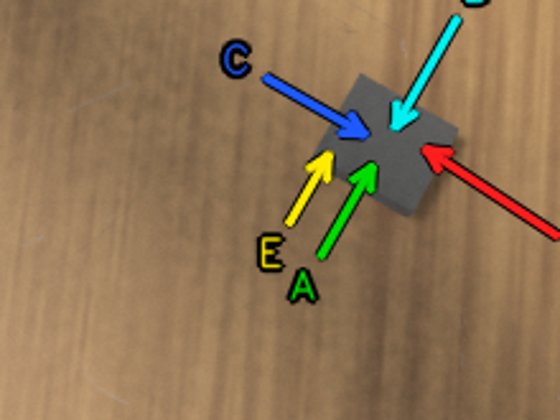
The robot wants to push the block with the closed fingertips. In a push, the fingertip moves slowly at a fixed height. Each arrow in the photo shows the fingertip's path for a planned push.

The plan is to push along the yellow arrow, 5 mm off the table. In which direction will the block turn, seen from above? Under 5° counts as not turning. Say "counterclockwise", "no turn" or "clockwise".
clockwise
